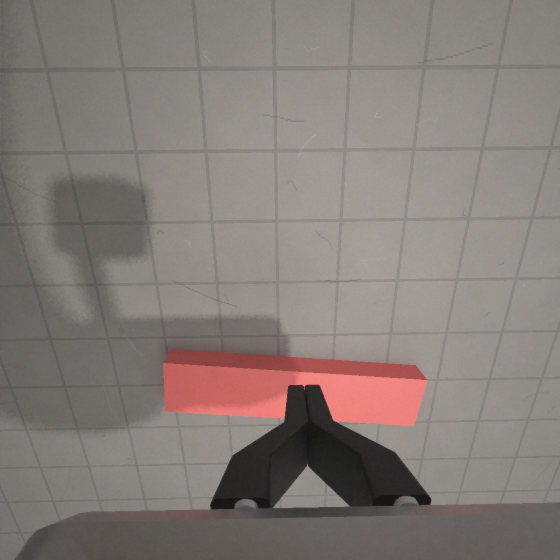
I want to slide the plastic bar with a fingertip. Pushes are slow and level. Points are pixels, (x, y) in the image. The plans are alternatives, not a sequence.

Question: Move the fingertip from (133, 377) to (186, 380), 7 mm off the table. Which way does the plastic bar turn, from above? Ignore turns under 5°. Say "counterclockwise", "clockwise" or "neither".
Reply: neither

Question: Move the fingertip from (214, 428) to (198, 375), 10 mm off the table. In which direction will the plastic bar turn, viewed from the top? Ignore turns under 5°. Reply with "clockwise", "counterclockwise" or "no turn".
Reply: clockwise

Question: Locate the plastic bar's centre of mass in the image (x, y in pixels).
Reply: (294, 387)
